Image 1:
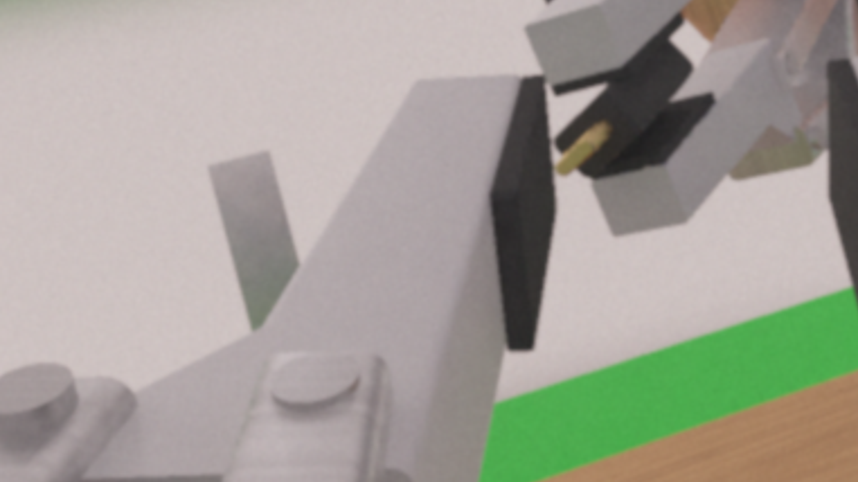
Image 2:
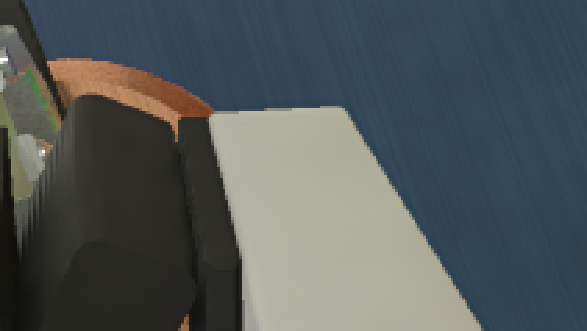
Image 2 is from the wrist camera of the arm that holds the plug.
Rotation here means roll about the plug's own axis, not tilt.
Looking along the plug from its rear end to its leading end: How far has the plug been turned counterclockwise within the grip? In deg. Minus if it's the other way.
-25.4
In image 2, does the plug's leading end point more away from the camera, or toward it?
away
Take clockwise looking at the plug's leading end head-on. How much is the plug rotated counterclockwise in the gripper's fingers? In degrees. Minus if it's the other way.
+25.4
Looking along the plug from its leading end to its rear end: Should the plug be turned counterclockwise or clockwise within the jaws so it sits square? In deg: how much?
clockwise, 25.4°
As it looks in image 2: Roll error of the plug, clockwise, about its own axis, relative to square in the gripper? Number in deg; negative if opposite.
+25.4
